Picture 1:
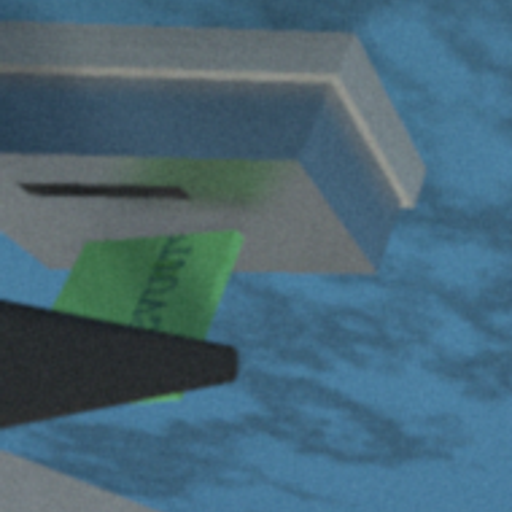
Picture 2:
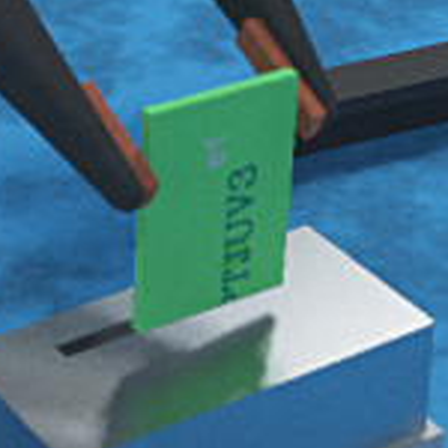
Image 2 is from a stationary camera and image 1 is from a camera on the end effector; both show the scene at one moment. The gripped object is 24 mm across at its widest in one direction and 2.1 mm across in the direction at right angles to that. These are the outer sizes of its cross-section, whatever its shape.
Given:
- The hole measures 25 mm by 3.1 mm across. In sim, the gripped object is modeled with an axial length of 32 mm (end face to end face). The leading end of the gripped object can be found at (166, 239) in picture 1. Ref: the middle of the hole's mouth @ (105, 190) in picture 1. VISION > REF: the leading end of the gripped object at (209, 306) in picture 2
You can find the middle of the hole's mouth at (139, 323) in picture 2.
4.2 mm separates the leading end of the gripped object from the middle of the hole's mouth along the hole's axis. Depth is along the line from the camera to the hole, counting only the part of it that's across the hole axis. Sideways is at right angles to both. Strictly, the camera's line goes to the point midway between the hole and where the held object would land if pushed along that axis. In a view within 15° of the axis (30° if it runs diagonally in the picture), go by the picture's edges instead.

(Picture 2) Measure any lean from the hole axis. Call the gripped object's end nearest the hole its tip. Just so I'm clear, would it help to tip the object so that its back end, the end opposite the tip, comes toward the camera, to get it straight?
Yes

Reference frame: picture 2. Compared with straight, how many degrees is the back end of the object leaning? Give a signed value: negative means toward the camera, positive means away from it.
+3.9°

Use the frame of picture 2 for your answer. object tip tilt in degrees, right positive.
-2.5

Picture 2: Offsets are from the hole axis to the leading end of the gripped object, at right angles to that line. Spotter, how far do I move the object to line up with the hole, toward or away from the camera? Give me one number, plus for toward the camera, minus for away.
-2 mm

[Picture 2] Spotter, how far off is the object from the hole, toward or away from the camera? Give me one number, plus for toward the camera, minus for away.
+2 mm

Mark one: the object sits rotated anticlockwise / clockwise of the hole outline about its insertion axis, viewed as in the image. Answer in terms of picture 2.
anticlockwise

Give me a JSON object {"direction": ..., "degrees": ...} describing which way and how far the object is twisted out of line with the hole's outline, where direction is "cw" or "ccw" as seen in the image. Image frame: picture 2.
{"direction": "ccw", "degrees": 3.7}

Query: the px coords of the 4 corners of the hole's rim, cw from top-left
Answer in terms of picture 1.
(14, 182), (180, 186), (192, 199), (30, 195)

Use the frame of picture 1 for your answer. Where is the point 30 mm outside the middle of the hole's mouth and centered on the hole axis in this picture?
(13, 347)

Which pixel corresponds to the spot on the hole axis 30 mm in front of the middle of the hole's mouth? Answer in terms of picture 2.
(138, 131)

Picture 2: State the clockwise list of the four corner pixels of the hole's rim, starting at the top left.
(54, 346), (209, 290), (222, 300), (66, 357)

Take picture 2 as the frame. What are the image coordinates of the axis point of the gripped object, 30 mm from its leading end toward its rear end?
(220, 104)

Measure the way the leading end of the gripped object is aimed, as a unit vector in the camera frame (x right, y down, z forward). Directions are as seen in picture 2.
[-0.04, 0.91, 0.42]

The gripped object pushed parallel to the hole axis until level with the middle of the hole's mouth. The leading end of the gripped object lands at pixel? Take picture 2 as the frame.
(208, 332)

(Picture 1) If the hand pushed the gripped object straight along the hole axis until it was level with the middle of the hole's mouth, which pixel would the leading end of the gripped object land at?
(176, 220)

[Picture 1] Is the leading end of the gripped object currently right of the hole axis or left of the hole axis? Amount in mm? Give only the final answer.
Right, 10 mm

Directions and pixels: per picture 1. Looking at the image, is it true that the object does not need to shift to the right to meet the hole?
Yes

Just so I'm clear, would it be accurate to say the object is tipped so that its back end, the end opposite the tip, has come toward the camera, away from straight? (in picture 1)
Yes

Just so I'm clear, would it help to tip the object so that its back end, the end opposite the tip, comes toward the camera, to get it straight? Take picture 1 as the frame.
No
